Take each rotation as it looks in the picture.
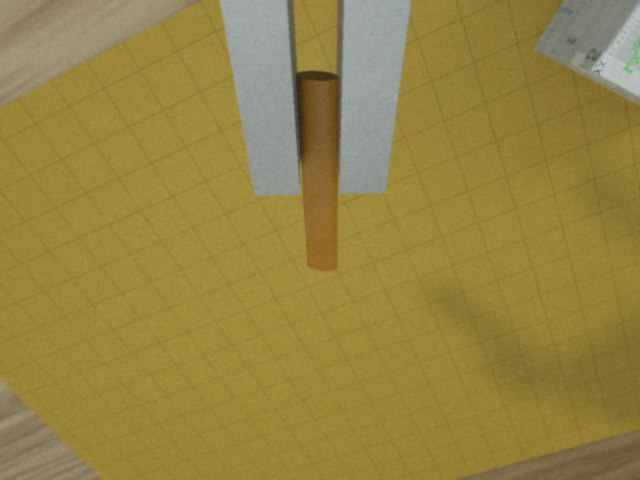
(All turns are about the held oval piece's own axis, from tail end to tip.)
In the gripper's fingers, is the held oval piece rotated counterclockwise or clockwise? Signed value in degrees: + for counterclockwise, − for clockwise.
-12
